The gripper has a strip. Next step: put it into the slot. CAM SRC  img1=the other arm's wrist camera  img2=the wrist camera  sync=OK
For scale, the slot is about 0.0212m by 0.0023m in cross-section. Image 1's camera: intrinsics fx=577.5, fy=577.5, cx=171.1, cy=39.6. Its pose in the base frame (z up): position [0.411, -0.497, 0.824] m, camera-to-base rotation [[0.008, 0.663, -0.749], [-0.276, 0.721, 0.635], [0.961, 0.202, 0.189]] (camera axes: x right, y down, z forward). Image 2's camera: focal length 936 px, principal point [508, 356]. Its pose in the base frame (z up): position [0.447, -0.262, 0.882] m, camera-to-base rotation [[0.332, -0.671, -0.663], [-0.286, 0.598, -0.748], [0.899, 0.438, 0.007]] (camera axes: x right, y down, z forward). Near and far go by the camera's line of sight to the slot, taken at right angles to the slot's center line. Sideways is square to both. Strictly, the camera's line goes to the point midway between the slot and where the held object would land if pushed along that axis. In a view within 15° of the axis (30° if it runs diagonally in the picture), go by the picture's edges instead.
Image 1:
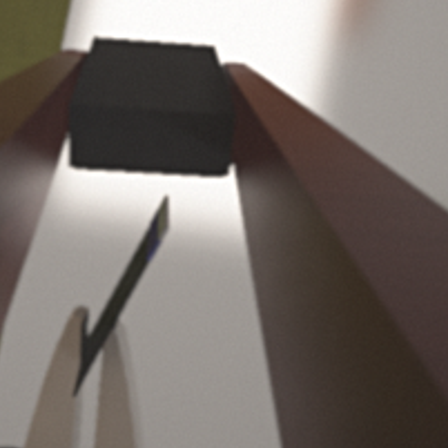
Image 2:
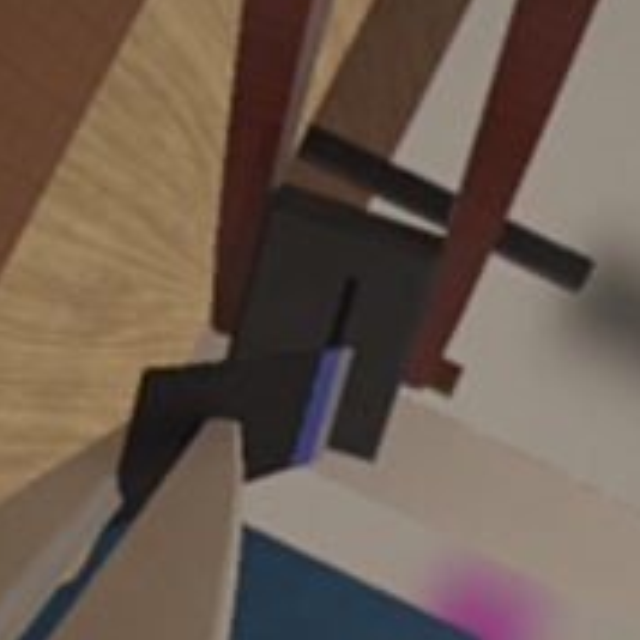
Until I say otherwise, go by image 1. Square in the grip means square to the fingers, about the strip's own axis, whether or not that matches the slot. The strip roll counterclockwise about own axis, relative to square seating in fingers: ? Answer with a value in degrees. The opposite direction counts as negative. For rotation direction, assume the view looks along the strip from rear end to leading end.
-18

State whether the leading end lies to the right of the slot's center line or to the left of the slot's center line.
right

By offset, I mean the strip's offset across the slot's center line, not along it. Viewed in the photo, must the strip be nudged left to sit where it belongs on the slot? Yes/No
Yes

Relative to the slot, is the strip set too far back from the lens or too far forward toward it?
Too far back from the lens, 4.9 mm.

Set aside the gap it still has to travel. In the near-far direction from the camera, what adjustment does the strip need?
Move it nearer the camera.

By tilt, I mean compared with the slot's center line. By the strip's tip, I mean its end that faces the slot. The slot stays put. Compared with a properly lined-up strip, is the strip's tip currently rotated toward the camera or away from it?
The tip is rotated 11° away from the camera.

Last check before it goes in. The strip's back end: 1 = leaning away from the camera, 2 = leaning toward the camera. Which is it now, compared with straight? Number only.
2

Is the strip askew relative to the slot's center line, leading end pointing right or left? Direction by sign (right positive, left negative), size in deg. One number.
23

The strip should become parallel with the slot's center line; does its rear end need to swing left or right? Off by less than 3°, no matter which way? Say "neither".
right

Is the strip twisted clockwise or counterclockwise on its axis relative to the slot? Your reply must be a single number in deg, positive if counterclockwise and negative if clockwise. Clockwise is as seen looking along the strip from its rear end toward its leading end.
4
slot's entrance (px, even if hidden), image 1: [158, 135]
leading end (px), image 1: [167, 209]
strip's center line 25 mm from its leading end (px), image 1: [124, 288]
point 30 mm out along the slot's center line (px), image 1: [149, 240]
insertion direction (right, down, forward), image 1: [0.08, -0.95, -0.30]
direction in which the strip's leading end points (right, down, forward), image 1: [0.47, -0.88, -0.11]
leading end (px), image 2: [334, 403]
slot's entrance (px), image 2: [337, 328]
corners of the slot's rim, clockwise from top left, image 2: [347, 275], [359, 279], [328, 379], [316, 375]
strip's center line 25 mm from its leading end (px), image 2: [251, 422]
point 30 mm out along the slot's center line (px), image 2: [311, 386]
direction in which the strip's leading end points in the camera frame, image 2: [0.30, -0.06, 0.95]
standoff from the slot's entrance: 23.6 mm
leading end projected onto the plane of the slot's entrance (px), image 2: [352, 356]
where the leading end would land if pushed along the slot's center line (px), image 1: [174, 128]
